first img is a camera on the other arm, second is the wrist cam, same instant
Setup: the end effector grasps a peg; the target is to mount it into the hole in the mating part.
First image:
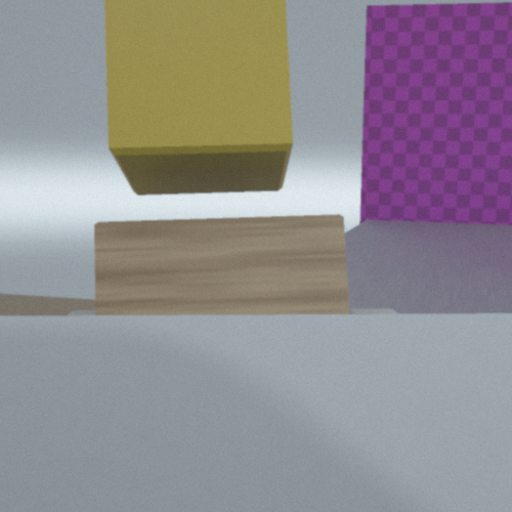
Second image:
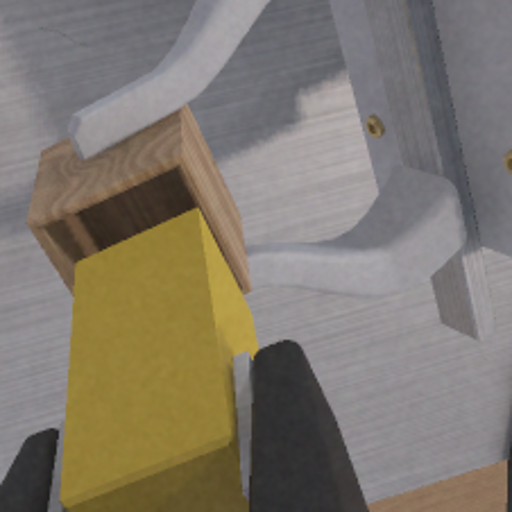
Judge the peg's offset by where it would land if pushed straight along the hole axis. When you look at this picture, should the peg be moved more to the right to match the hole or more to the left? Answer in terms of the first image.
right

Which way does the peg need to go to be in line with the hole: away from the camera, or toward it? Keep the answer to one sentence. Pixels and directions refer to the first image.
It needs to go away from the camera.

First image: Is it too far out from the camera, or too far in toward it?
Too far in toward the camera, 3.2 mm.

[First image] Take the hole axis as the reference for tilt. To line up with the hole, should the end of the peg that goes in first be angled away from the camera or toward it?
toward

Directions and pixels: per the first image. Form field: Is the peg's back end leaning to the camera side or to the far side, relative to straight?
The back end leans 2° to the camera side.
